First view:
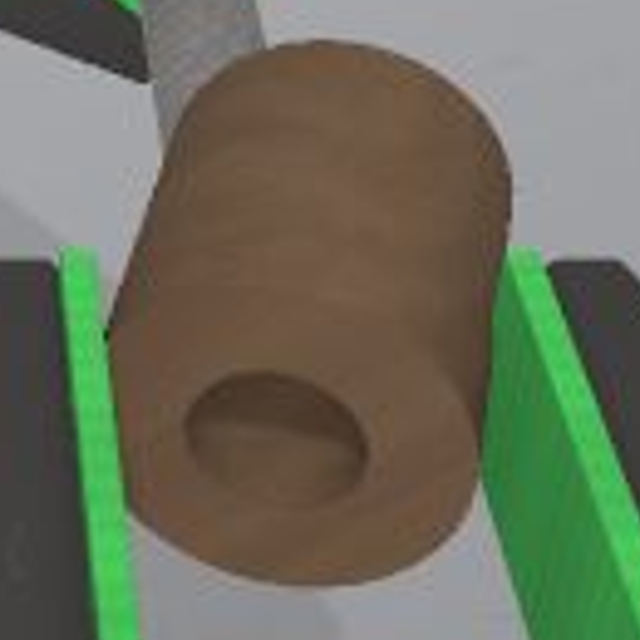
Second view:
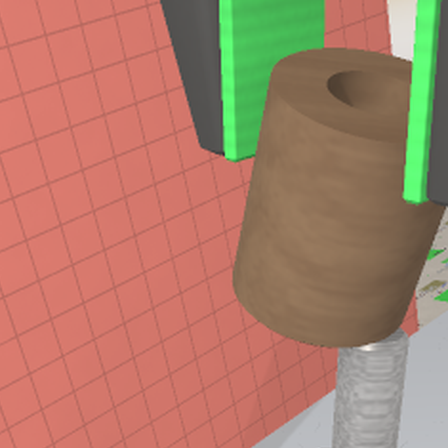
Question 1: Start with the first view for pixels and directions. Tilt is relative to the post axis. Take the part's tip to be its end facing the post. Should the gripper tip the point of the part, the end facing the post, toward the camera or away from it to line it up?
Toward the camera

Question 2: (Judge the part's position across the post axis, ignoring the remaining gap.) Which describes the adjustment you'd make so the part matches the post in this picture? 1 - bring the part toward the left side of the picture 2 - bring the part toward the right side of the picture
1

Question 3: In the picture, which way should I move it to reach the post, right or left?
left

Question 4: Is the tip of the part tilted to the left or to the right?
The tip is tilted to the right.

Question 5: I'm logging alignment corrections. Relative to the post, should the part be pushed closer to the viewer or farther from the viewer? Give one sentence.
It should be pushed farther from the viewer.
